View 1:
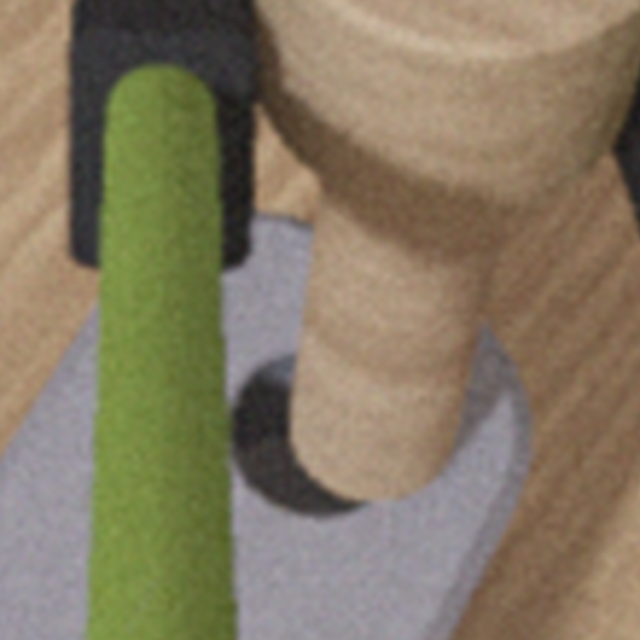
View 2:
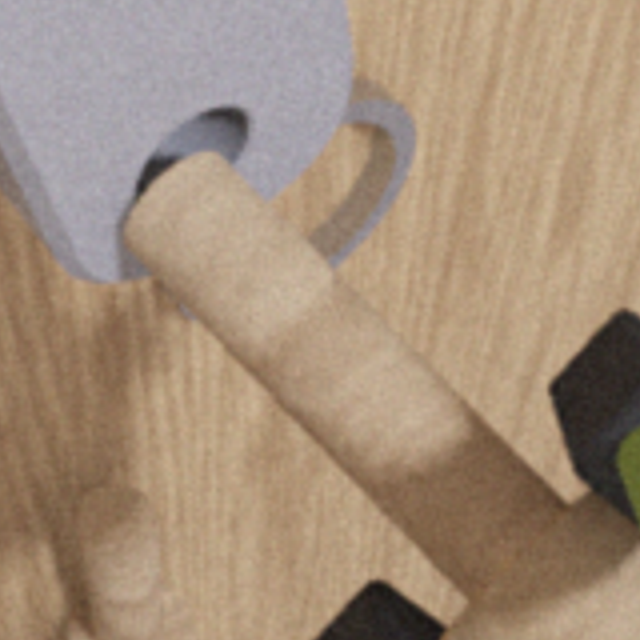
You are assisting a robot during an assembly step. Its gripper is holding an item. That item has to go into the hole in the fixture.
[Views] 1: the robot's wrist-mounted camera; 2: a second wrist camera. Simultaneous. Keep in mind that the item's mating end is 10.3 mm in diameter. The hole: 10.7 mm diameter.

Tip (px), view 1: [372, 425]
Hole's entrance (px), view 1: [316, 429]
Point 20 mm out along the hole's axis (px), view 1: [354, 305]
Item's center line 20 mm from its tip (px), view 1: [402, 263]
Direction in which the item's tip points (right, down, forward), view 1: [-0.01, 0.60, 0.80]
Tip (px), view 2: [174, 202]
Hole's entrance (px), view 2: [195, 163]
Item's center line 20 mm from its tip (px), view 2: [346, 377]
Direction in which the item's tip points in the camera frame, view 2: [-0.67, -0.70, 0.25]
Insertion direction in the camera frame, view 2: [-0.60, -0.73, 0.34]
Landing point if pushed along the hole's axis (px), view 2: [169, 195]
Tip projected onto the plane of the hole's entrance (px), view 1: [370, 429]
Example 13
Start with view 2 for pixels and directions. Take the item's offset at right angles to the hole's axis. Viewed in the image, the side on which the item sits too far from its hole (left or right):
Left
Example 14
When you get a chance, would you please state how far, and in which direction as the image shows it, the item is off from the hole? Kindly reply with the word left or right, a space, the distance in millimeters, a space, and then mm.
left 3.2 mm
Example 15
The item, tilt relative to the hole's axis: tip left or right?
Left
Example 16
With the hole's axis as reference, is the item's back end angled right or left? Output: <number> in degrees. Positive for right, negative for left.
4
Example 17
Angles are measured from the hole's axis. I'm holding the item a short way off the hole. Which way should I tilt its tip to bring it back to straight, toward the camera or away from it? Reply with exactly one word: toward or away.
away
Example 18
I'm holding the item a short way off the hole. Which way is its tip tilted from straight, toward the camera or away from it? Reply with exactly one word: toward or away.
toward
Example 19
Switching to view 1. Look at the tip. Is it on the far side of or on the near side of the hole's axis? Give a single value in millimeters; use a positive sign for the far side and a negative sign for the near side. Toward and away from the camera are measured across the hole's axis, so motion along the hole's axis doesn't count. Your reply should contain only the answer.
1.2
